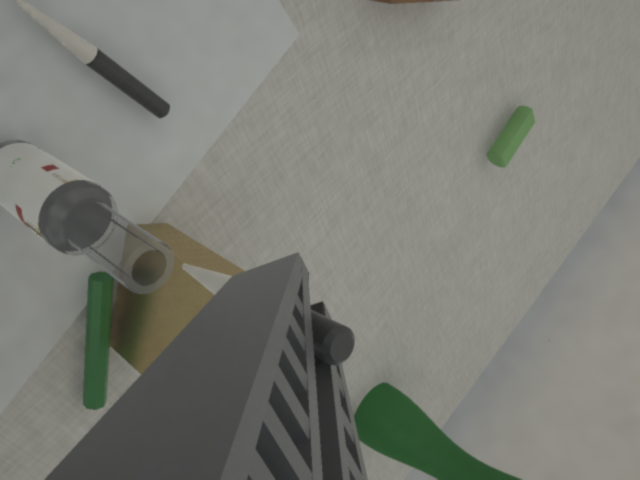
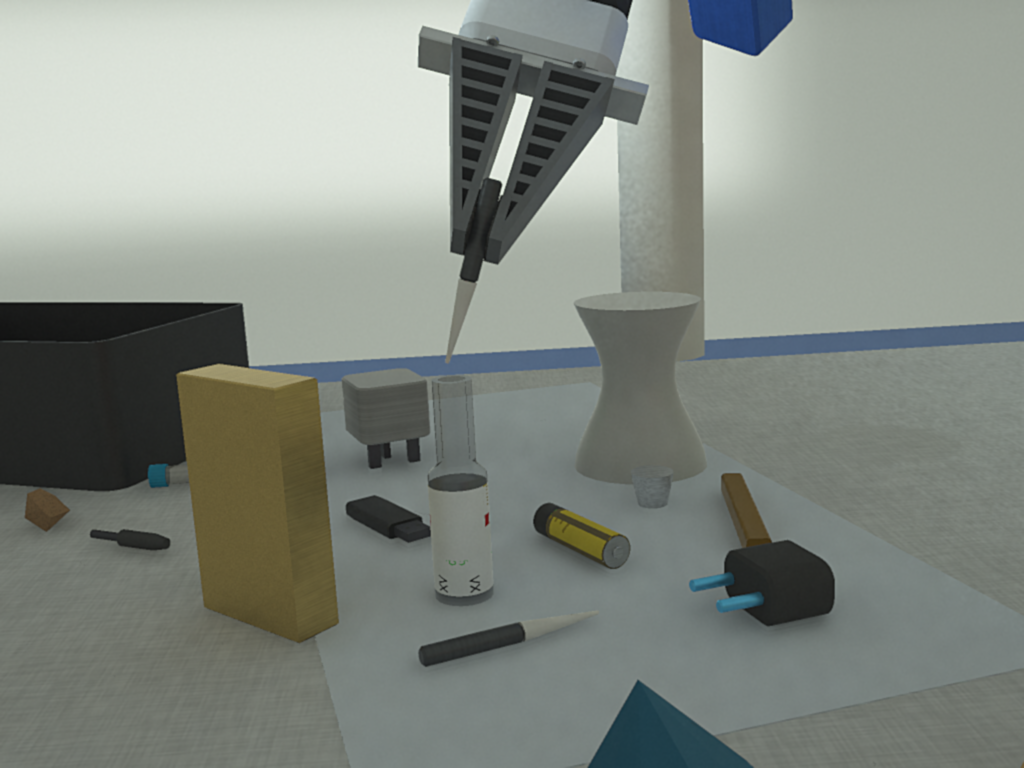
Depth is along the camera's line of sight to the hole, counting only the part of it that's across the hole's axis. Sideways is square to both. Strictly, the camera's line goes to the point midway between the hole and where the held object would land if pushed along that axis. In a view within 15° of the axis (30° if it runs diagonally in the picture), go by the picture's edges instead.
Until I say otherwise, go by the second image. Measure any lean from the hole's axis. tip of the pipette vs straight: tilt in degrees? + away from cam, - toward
-1.8°
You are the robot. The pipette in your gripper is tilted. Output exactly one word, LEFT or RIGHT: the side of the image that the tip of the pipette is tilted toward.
LEFT
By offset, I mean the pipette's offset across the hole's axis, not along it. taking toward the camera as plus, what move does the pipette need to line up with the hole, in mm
-6 mm
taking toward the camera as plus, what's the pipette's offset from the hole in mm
+6 mm
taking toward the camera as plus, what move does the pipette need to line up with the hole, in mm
-6 mm
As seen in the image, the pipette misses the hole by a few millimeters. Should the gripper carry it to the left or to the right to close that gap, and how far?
To the right, 1 mm
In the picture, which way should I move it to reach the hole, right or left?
right
